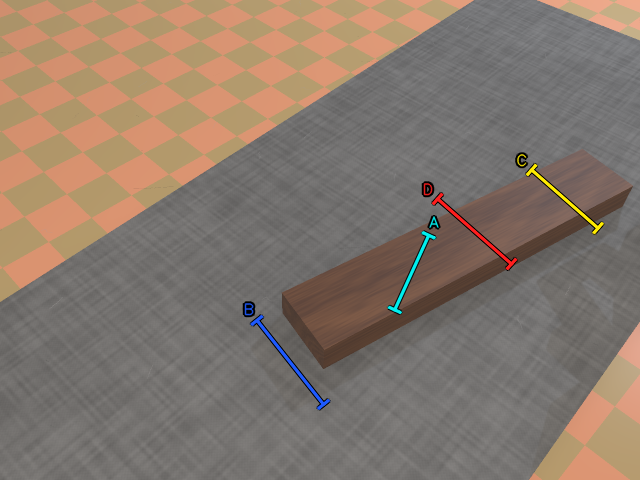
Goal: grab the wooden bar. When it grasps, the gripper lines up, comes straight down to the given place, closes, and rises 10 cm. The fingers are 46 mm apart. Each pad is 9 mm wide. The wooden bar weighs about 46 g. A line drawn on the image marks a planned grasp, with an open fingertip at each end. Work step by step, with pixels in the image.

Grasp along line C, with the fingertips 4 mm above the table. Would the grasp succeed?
Open fingertips: (531, 169) and (598, 228)
Way in: clear.
The fingers overlap it by 10 mm from their tips.
Width at the pads: 32 mm
Once gripped, the pads press on it head-on.
Weight: about 46 g
Center of mass: (469, 245), 63 mm horizontally from the middle of where it's gripped
The pads can hold that.
Answer: Yes
